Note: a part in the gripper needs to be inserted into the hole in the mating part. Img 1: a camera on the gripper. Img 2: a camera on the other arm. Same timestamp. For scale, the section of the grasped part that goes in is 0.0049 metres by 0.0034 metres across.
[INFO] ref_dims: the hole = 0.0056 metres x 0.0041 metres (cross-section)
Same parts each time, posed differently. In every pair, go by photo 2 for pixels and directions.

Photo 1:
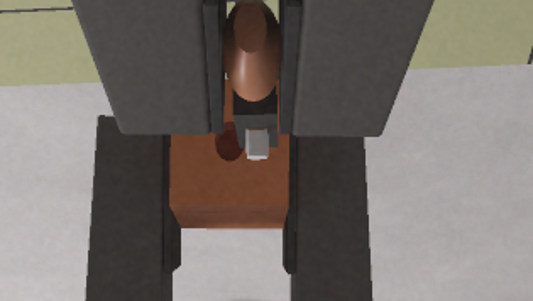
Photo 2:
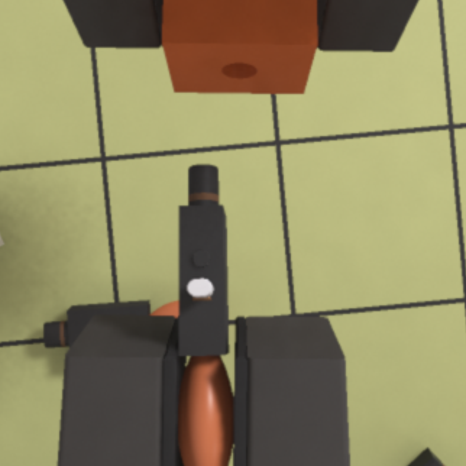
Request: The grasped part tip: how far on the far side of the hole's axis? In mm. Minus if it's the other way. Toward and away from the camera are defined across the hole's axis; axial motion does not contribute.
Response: +0.4
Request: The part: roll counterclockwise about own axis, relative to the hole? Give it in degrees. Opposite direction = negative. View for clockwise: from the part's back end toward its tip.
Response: +1.6
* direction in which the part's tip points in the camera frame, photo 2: [-0.03, -0.97, 0.24]

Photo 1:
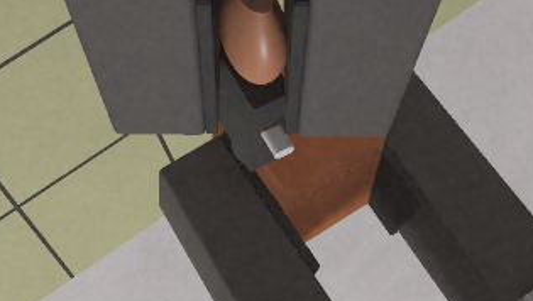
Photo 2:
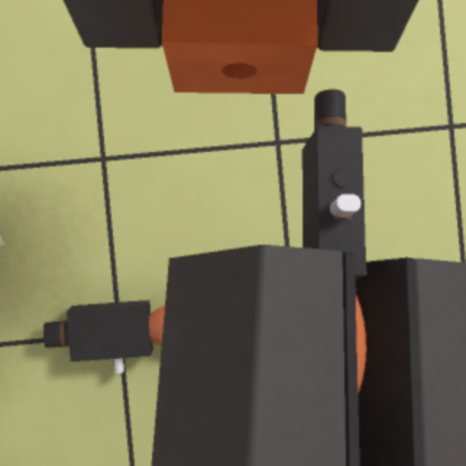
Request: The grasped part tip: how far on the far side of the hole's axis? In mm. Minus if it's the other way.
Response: -2.3
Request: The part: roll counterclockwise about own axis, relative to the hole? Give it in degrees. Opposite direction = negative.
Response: -5.1
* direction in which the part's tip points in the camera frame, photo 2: [0.01, -0.96, 0.28]

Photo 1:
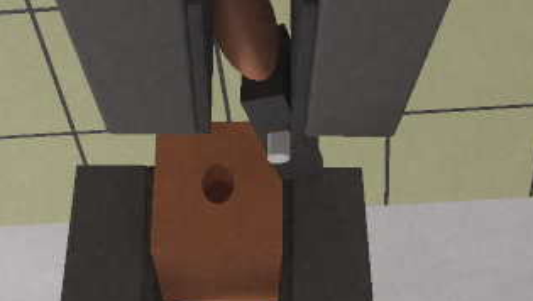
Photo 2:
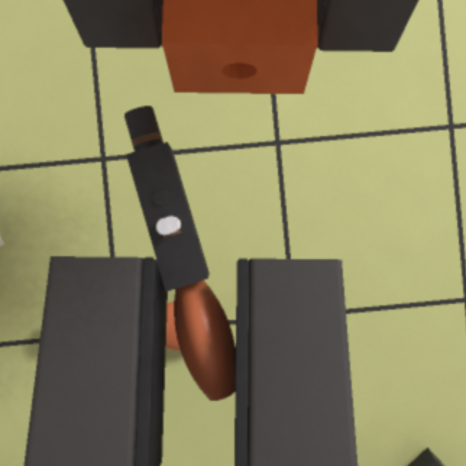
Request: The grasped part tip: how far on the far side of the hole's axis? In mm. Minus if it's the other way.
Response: +1.0
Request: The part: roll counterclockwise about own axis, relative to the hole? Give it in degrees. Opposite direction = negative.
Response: 0.0
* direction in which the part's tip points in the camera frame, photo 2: [-0.29, -0.95, 0.10]

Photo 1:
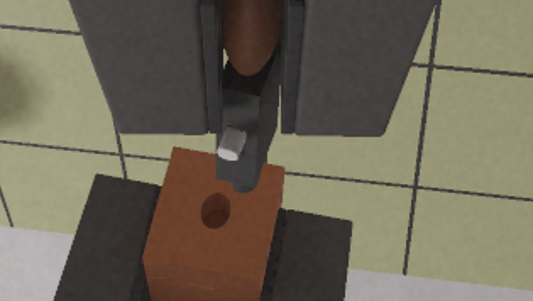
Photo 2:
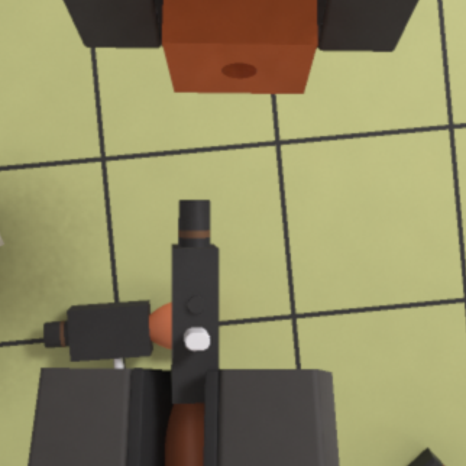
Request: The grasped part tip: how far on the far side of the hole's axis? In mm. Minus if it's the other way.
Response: -2.5
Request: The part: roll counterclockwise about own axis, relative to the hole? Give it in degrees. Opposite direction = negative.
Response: -5.3
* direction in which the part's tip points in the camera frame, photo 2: [0.00, -1.00, 0.09]

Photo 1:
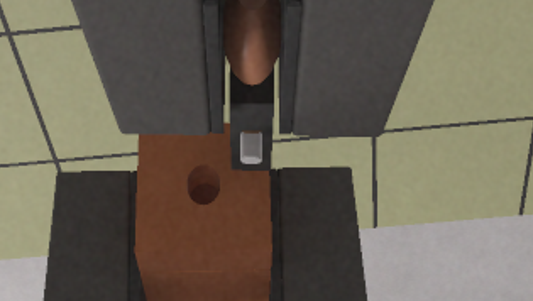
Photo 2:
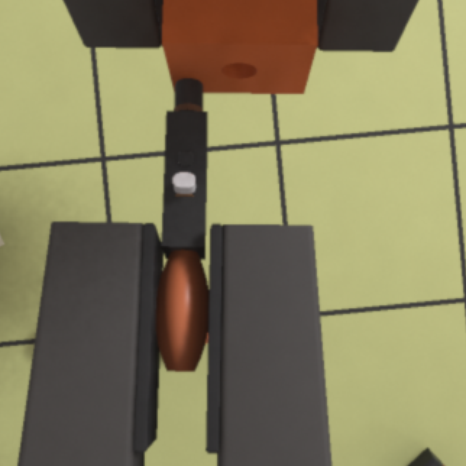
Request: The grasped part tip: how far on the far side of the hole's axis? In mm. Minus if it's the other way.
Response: +4.2
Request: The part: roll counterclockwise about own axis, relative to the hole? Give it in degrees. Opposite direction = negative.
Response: -1.8
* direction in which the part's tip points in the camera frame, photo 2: [0.01, -0.96, 0.29]
